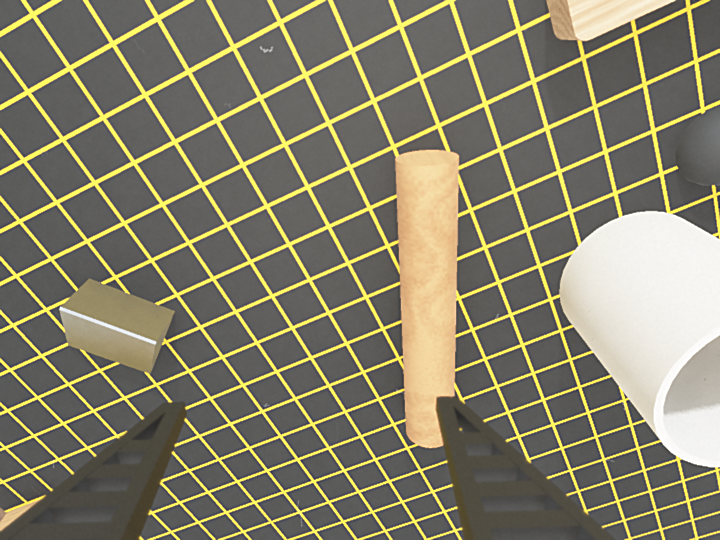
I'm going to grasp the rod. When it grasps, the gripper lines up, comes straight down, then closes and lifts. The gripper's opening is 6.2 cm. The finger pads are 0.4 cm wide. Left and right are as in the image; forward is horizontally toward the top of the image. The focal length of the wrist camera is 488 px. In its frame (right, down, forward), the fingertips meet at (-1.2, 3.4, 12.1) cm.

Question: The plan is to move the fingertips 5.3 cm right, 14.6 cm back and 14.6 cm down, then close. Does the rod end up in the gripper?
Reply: Yes

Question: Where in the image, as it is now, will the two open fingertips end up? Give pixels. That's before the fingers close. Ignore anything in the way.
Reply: (370, 422) and (465, 420)
